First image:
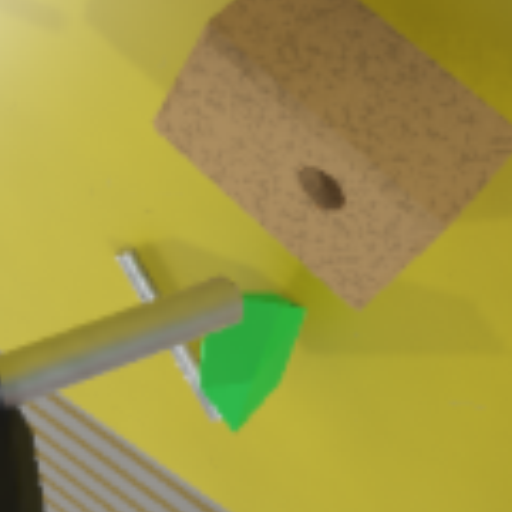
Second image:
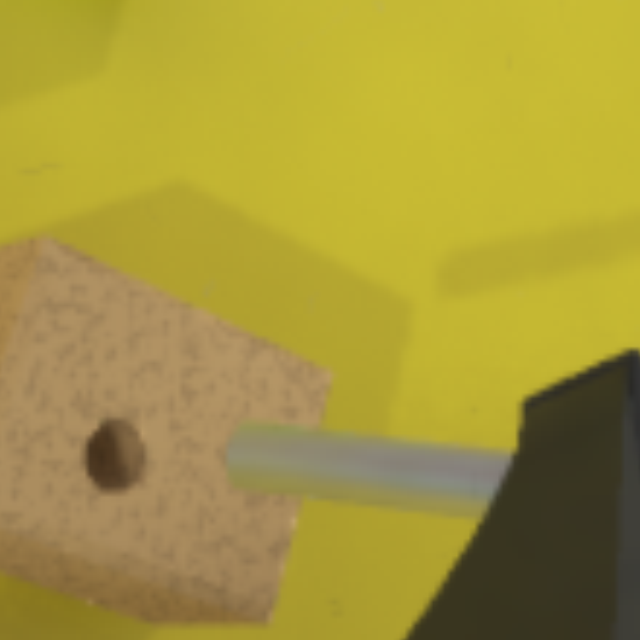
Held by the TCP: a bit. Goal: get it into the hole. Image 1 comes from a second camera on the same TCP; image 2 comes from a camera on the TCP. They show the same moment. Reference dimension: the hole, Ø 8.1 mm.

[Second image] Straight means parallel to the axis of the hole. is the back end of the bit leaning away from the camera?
yes
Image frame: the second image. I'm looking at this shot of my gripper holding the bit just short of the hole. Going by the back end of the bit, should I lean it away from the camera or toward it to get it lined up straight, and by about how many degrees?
Toward the camera, 19°
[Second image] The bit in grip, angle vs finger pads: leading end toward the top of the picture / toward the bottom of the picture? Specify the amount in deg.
19° up
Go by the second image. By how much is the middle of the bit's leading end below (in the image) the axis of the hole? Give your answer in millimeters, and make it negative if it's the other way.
1.3
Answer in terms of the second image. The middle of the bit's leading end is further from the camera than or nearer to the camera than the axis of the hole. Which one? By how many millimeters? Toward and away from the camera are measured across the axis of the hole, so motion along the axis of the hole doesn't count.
2.4 mm nearer
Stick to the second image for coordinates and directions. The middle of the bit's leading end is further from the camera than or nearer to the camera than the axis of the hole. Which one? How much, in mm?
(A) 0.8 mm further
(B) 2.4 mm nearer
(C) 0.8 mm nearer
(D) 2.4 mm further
B
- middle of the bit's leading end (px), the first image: (231,297)
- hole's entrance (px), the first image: (319,189)
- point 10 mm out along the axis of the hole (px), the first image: (280,230)
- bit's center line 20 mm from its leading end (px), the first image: (109,343)
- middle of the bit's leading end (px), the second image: (239,454)
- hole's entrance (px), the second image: (117,455)
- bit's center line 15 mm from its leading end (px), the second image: (366,469)
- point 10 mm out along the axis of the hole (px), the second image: (170,449)
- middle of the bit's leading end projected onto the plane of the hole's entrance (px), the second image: (99,468)
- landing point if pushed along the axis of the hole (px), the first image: (333,191)
